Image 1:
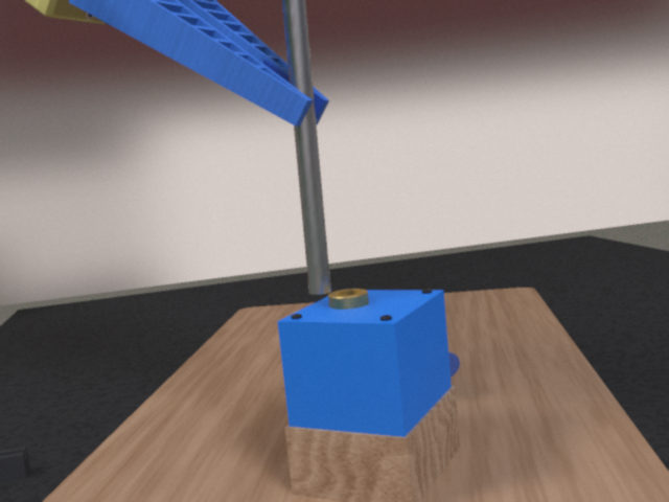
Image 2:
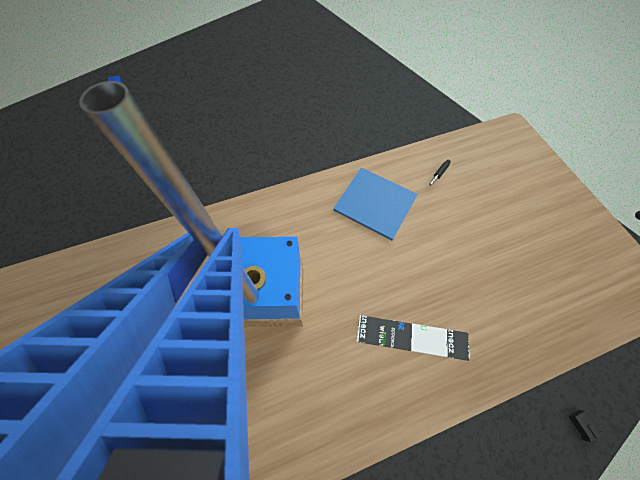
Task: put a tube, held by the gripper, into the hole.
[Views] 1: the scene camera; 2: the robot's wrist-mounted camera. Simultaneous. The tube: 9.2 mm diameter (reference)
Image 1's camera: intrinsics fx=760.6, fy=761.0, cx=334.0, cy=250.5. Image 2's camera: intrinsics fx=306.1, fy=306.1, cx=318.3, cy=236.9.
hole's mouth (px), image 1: (348, 292)
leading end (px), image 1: (320, 292)
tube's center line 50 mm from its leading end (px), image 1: (309, 171)
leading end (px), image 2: (252, 295)
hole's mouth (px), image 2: (252, 277)
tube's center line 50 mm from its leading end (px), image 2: (231, 268)
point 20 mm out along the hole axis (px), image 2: (246, 266)
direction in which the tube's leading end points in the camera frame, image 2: [0.00, 0.44, 0.90]
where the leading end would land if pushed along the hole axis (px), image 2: (252, 296)
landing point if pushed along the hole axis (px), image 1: (320, 293)

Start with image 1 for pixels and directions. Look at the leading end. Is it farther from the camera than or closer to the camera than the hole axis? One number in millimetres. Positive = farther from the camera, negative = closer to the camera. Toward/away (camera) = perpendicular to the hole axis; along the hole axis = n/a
4.9

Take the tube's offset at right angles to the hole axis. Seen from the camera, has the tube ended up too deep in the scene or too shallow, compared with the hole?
Too deep

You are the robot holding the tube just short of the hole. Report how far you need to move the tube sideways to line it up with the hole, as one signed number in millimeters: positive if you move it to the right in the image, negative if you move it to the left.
+11.3 mm

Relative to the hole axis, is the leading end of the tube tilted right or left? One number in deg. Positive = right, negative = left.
-1
